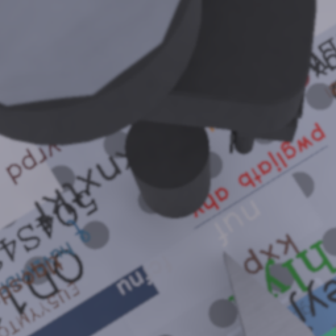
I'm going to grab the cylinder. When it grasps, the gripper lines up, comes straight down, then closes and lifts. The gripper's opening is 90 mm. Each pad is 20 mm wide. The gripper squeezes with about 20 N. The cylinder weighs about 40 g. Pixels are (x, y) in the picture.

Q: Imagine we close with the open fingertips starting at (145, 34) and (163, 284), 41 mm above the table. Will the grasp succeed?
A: Yes.
